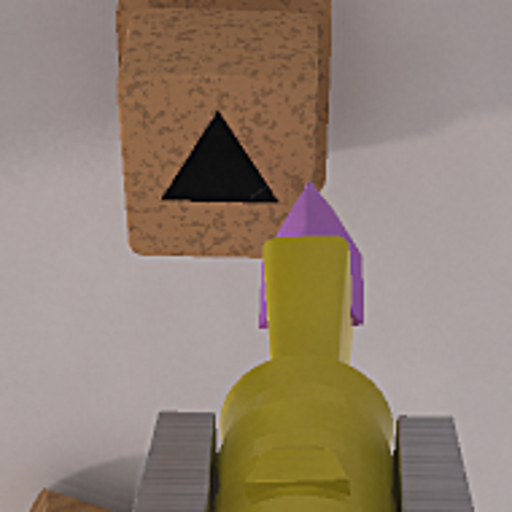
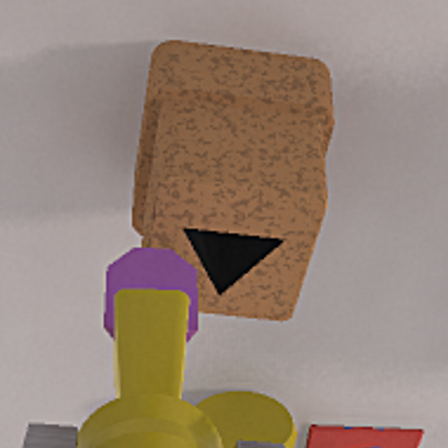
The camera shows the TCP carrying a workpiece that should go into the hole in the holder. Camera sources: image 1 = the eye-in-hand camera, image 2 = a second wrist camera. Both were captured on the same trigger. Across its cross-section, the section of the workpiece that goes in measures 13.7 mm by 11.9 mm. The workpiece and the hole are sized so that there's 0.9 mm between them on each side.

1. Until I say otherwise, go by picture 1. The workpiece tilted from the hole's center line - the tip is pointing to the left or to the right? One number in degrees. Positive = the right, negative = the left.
0
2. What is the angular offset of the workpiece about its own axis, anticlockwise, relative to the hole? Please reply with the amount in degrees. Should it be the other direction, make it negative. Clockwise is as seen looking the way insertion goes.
5
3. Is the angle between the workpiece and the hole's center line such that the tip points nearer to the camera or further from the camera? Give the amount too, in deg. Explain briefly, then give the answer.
Tip at (310, 199)
50 mm back along its center line: (306, 479)
If it were straight, that would be at (311, 450)
The difference has a component of 30.8 px further from the camera
At about 6.37 px/mm, that's 30.8 / 6.37 = 4.8 mm
Its rear end leans asin(4.8 / 50) = 6° that way, so its tip points nearer to the camera
Answer: Nearer, 6°
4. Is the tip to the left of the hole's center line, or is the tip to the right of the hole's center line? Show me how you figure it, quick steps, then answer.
Tip at (310, 199), hole at (219, 172)
Gap along the axis ≈ 3.8 mm
Pushed straight in, it lands at (310, 184)
Its miss has a component of 92.0 px to the right
Scale that way ≈ 7.2 px/mm
Offset = 92.0 / 7.2 = 12.8 mm
Answer: Right
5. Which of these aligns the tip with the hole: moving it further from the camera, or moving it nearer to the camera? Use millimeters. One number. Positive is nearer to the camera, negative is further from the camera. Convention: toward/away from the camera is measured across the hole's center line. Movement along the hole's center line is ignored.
1.2
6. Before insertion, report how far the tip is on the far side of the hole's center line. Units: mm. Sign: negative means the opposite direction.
1.2
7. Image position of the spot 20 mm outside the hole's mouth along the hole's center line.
(212, 257)
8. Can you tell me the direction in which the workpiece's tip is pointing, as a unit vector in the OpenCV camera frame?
[0.00, -0.75, 0.66]
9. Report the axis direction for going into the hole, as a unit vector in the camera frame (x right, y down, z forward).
[-0.01, -0.68, 0.73]
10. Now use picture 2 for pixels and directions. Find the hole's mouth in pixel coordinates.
(229, 255)
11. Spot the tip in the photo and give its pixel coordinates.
(151, 256)
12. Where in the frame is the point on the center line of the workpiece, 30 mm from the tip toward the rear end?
(149, 391)
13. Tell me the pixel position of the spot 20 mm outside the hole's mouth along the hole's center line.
(229, 348)
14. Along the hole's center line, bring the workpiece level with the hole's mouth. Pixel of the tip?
(152, 239)
